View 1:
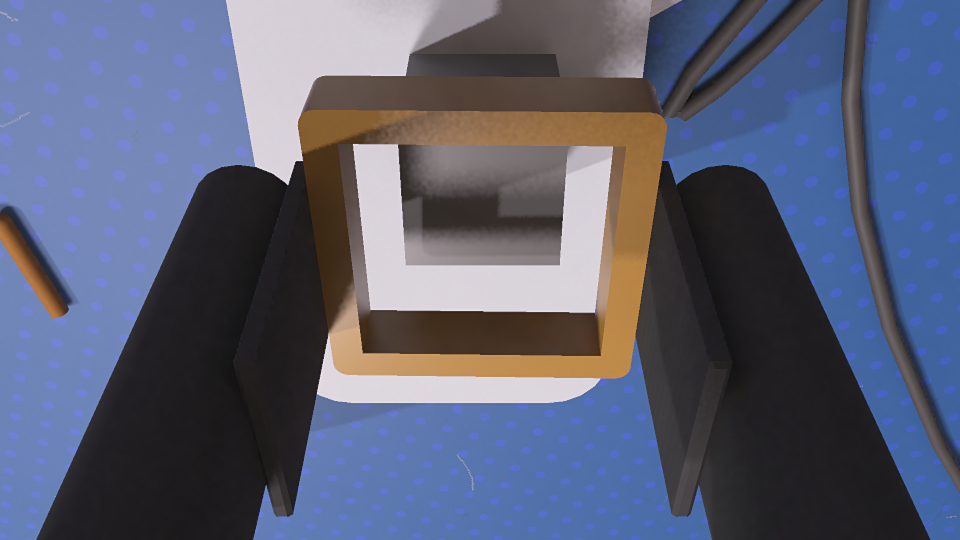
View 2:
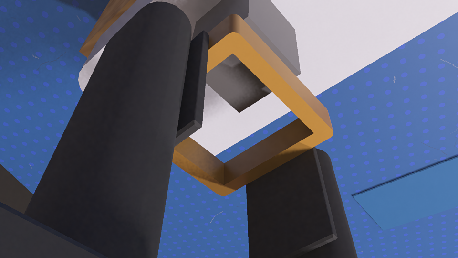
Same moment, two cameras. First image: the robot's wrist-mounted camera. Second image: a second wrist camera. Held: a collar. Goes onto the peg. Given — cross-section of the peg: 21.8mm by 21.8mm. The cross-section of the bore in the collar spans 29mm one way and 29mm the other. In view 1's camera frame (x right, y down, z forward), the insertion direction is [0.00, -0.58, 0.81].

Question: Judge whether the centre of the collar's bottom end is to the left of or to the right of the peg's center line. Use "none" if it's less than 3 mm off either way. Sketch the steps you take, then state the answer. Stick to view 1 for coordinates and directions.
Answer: Leading end at (482,218), peg at (482,199)
Gap along the axis ≈ 12.2 mm
Pushed straight on, it lands at (482,168)
Its miss has a component of 0.2 px to the left
Scale that way ≈ 7.57 px/mm
Offset = 0.2 / 7.57 = 0.0 mm
=> none

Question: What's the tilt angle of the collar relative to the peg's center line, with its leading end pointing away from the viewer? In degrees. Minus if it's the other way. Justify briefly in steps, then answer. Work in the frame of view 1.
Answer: Leading end at (482,218)
10 mm back along its center line: (481,270)
If it were straight, that would be at (482,267)
The difference has a component of 3.0 px away from the viewer
At about 7.44 px/mm, that's 3.0 / 7.44 = 0.4 mm
Its back end leans asin(0.4 / 10) = 2° that way, so its leading end points toward the viewer
=> -2

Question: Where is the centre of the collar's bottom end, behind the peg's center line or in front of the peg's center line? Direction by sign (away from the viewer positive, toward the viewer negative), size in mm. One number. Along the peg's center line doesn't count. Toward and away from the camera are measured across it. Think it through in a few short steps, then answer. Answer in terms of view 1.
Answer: View 1: leading end at (482,218), peg at (482,199)
View 2: leading end at (228,107), peg at (243,69)
Let g be the gap along the axis, d the offset away from view 1's camera, and s the offset to the right in view 1
s ≈ 0.0 mm
In view 1 it looks 2.3 mm out along the axis: 0.51 g + 0.86 d = 2.3
In view 2 it looks 9.5 mm out along the axis: 0.56 g - 0.57 d - 0.6 s = 9.5
Solving: g = 12.3 mm, d = -4.6 mm
=> -4.6

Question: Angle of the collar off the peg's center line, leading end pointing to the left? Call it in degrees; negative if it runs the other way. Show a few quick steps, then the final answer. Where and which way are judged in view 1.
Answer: Leading end at (482,218)
10 mm back along its center line: (481,270)
If it were straight, that would be at (482,267)
The difference has a component of 1.7 px to the left
At about 9.16 px/mm, that's 1.7 / 9.16 = 0.2 mm
Its back end leans asin(0.2 / 10) = 1° that way, so its leading end points to the right
=> -1

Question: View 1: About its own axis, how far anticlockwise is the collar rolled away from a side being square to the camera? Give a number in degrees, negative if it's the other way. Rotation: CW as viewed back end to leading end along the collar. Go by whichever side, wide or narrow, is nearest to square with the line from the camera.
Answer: 1

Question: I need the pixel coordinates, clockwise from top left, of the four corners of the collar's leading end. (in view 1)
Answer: (309,74), (657,76), (621,334), (344,331)

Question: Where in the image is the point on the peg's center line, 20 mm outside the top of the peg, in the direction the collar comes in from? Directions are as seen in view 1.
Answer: (483,289)

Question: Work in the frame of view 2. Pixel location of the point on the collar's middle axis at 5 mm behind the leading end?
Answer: (227,120)

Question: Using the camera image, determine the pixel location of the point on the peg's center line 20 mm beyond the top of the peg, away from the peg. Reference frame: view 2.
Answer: (240,118)

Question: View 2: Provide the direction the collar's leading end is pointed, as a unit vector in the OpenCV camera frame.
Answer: [0.01, -0.67, 0.74]

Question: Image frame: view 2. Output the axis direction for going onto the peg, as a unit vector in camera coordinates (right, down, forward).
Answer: [0.06, -0.68, 0.73]

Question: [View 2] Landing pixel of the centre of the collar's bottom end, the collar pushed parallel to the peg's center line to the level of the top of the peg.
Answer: (230,78)

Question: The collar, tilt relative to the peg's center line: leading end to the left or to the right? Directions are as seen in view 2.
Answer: Left
